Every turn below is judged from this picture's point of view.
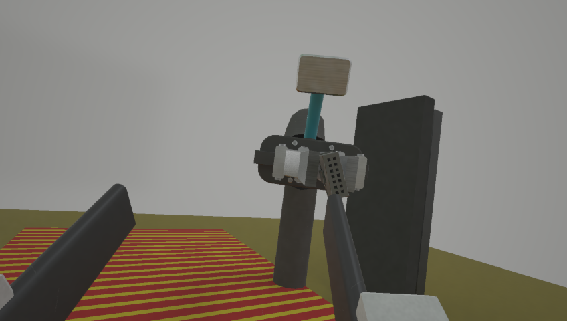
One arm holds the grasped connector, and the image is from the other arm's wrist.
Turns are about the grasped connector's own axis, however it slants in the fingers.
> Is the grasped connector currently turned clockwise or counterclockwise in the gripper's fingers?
Counterclockwise
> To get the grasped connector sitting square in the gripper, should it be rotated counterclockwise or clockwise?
Clockwise
